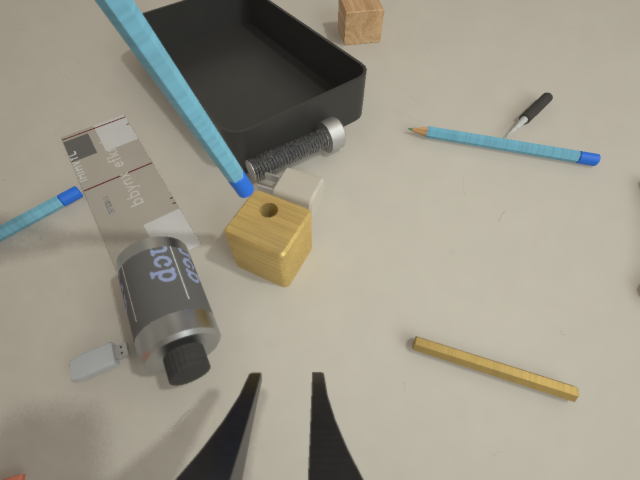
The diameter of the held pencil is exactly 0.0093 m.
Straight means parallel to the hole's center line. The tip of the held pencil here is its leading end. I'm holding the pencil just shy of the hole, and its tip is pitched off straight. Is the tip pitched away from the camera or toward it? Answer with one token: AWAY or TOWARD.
AWAY
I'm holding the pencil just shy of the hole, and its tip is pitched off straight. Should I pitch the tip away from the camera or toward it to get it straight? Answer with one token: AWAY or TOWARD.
TOWARD
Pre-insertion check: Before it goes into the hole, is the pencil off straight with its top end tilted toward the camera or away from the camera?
Its top end is tilted 5° toward the camera.
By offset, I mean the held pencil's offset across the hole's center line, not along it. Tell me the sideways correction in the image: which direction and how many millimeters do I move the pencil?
Right, 10 mm
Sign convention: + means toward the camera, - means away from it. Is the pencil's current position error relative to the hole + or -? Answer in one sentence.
The error is +.
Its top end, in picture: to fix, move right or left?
right
